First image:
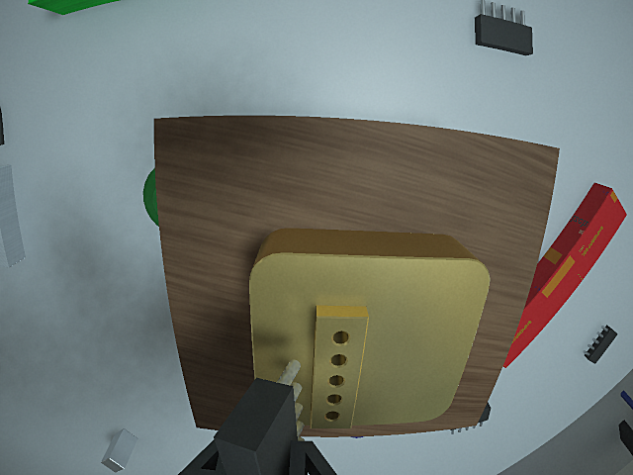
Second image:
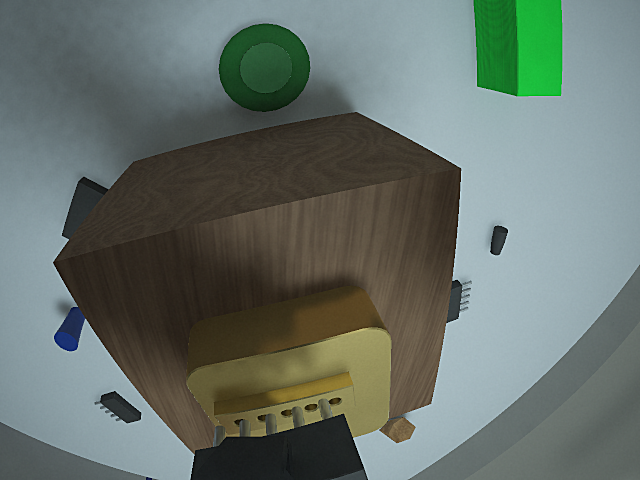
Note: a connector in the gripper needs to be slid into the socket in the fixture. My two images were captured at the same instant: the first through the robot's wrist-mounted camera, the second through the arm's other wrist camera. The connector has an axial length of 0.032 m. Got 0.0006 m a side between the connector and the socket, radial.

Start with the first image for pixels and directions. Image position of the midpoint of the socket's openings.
(336, 381)

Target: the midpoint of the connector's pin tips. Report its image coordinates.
(297, 406)

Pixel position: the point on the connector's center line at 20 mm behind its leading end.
(270, 459)

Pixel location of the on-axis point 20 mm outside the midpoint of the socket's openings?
(341, 433)

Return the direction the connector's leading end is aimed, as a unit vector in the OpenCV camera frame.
[0.30, -0.30, 0.90]

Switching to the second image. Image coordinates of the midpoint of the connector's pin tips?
(270, 417)

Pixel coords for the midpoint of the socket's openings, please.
(287, 413)

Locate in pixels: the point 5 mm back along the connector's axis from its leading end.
(271, 428)

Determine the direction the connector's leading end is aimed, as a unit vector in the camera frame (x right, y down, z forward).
[-0.16, -0.20, 0.97]

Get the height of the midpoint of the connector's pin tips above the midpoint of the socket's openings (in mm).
7 mm

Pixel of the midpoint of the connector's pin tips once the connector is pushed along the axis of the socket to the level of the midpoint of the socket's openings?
(267, 398)

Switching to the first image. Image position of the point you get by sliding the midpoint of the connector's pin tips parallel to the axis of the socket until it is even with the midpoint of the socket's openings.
(298, 390)

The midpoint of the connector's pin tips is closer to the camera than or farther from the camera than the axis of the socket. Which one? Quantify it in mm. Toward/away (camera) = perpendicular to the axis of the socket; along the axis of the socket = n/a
Farther, 3 mm

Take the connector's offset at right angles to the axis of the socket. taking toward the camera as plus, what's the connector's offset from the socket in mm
-3 mm

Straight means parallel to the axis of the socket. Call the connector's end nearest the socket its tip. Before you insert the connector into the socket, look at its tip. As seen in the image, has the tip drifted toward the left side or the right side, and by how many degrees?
The right side, 19 degrees

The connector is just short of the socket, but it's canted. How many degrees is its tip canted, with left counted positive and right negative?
-19°

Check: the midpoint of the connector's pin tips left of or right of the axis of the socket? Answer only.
Left

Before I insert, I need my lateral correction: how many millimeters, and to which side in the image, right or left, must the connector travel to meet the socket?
11 mm, right

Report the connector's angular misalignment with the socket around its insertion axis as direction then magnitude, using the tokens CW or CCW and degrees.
CCW 4
